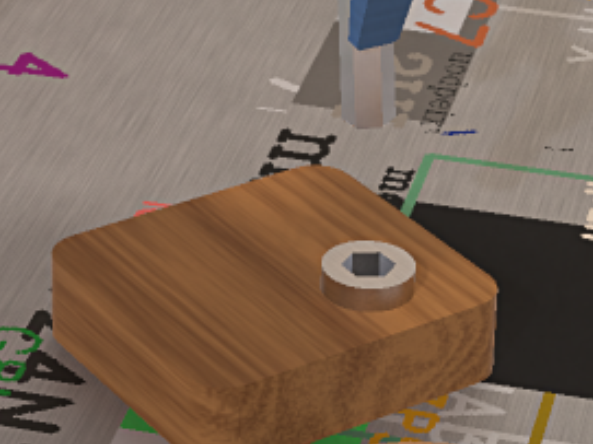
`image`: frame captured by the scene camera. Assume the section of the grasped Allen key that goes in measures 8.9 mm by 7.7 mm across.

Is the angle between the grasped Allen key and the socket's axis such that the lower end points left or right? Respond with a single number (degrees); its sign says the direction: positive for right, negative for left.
3.7
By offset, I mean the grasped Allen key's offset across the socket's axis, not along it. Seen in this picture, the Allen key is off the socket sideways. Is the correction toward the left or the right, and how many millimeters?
Toward the right, 0.9 mm
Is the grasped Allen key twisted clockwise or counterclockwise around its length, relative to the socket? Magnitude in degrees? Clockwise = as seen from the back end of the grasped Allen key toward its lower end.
Clockwise, 4.5°
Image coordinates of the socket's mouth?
(368, 264)
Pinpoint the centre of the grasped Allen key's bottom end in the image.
(368, 120)
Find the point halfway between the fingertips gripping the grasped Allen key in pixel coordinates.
(340, 9)
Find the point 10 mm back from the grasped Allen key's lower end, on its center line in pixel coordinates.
(367, 64)
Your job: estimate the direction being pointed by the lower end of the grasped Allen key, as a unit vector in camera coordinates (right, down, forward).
[0.04, 0.95, 0.30]
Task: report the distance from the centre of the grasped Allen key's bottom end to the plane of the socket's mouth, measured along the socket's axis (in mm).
26.1 mm
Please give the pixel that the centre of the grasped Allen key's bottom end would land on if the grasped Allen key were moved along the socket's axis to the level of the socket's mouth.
(363, 258)
